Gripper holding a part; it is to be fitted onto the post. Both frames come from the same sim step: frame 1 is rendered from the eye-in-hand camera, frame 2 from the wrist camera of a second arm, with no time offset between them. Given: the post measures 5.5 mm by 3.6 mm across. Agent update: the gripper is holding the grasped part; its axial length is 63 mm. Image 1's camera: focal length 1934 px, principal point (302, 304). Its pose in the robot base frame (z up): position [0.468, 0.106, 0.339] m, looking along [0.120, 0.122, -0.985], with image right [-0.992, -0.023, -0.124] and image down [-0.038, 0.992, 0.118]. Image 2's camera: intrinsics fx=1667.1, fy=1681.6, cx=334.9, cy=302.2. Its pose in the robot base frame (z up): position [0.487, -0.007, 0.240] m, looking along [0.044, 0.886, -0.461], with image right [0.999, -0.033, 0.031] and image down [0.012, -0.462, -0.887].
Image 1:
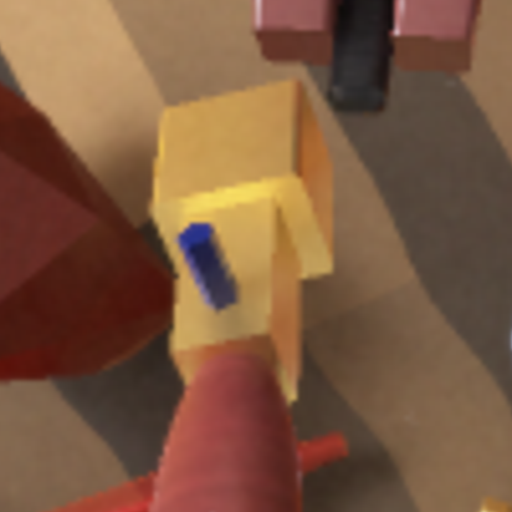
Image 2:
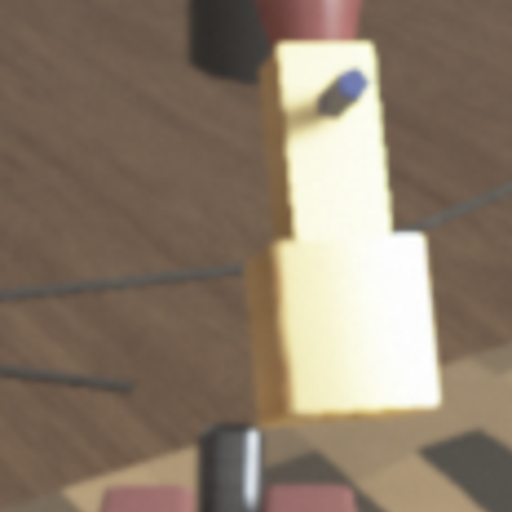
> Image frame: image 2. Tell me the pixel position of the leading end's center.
(347, 417)
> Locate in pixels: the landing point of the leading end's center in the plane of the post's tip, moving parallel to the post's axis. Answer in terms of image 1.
(251, 128)
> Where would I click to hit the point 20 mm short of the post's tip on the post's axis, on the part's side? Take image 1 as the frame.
(333, 274)
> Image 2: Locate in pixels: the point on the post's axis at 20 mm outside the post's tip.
(235, 191)
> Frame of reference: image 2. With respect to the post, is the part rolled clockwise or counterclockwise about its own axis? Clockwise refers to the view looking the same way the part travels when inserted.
counterclockwise
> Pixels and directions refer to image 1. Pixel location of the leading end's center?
(249, 140)
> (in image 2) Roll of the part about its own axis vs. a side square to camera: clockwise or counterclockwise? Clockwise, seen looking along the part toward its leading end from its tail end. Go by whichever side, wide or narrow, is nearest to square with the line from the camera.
counterclockwise
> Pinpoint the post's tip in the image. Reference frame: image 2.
(231, 426)
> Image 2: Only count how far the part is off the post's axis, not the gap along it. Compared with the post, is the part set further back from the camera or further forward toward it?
Further back
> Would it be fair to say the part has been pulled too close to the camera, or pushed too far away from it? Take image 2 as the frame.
pushed
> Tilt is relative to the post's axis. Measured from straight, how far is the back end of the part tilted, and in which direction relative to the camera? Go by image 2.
7.7°, toward the camera
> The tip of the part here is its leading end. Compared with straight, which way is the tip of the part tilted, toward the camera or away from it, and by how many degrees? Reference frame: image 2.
Away from the camera, 7.7°
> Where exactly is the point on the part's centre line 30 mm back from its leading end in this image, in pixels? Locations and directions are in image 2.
(314, 66)
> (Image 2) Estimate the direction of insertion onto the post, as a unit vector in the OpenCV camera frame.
[0.00, 0.97, -0.26]
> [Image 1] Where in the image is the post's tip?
(355, 106)
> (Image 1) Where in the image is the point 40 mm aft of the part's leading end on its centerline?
(229, 462)
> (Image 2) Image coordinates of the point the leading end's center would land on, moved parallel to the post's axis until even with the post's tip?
(347, 434)
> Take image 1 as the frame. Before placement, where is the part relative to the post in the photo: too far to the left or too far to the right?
It's too far to the left.
